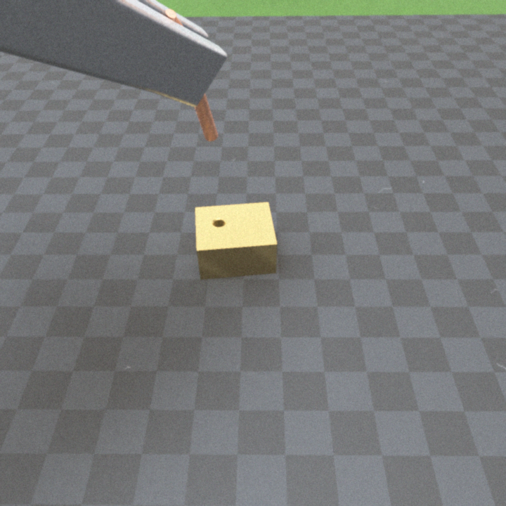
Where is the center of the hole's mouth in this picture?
[219, 222]

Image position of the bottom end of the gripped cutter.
[211, 137]

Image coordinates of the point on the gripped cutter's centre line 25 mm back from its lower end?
[197, 93]

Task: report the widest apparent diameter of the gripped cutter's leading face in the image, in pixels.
11

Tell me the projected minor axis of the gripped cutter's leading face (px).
8

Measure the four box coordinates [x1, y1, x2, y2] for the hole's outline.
[213, 218, 225, 226]

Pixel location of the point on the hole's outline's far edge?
[218, 218]

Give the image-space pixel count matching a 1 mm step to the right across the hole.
2.0

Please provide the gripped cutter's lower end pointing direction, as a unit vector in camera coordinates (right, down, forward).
[0.15, 0.47, 0.87]

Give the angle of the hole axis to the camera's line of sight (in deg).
49.9

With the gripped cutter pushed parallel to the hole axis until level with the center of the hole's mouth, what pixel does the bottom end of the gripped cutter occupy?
[218, 221]

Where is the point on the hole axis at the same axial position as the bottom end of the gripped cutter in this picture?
[212, 137]

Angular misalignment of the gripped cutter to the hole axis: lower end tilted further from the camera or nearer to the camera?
further

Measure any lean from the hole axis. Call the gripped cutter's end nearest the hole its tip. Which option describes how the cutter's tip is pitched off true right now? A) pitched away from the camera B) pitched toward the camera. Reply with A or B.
A

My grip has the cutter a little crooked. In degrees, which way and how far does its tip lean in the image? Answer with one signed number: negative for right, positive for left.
-9.7°
